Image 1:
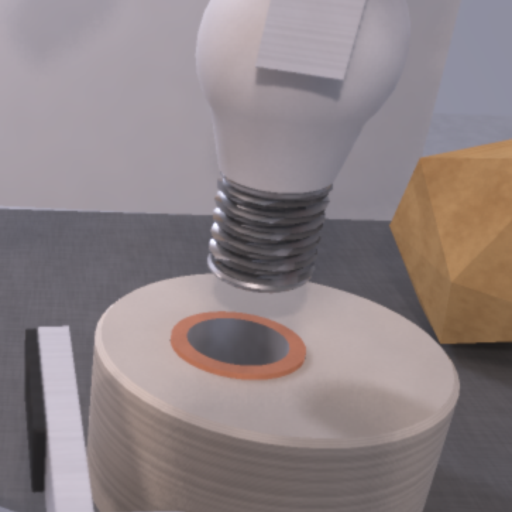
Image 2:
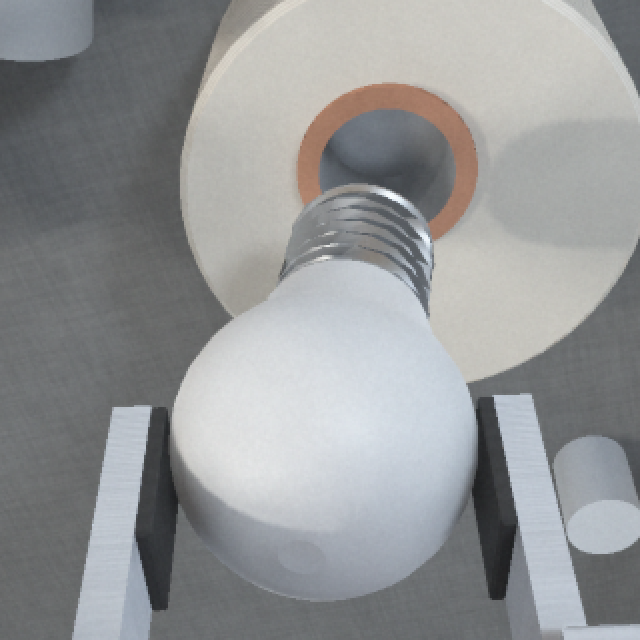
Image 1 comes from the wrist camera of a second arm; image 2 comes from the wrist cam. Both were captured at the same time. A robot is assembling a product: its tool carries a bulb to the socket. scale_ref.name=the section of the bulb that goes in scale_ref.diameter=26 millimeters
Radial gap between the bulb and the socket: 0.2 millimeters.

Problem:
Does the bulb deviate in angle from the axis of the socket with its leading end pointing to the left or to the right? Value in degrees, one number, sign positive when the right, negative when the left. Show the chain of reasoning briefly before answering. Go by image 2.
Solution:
Leading end at [363, 245]
50 mm back along its center line: [327, 428]
If it were straight, that would be at [363, 426]
The difference has a component of 36.4 px to the left
At about 7.1 px/mm, that's 36.4 / 7.1 = 5.1 mm
Its rear end leans asin(5.1 / 50) = 6° that way, so its leading end points to the right
=> 6

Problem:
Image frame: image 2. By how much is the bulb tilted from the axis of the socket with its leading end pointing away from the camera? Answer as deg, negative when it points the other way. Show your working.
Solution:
If it were straight, the bulb would be seen about 30° from end-on
It's seen about 31° from end-on
Its rear end leans 31 - 30 = 1° further from the camera, so its leading end points nearer to the camera
=> -1

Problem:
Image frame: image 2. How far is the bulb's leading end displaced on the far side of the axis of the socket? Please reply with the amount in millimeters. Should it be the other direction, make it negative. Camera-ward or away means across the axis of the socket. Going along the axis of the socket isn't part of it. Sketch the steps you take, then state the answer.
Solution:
Image 2: leading end at [363, 245], socket at [387, 175]
Image 1: leading end at [258, 268], socket at [237, 340]
Let g be the gap along the axis, d the offset away from image 2's camera, and s the offset to the right in image 2
s ≈ -4.7 mm
In image 2 it looks 12.0 mm out along the axis: 0.44 g + 0.9 d + 0.02 s = 12.0
In image 1 it looks 18.4 mm out along the axis: 0.89 g + 0.01 d + 0.46 s = 18.4
Solving: g = 23.1 mm, d = 2.2 mm
=> 2.2

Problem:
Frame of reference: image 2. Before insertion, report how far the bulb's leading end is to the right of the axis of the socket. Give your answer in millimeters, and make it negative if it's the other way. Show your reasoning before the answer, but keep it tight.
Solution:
Leading end at [363, 245], socket at [387, 175]
Gap along the axis ≈ 23.1 mm
Pushed straight in, it lands at [362, 185]
Its miss has a component of 24.3 px to the left
Scale that way ≈ 5.18 px/mm
Offset = 24.3 / 5.18 = 4.7 mm
=> -4.7
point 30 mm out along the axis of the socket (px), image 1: [254, 234]
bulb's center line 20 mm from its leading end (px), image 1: [272, 193]
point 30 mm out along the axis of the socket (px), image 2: [390, 254]
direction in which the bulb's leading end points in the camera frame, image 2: [0.13, -0.64, 0.76]
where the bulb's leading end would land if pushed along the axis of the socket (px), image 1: [244, 350]
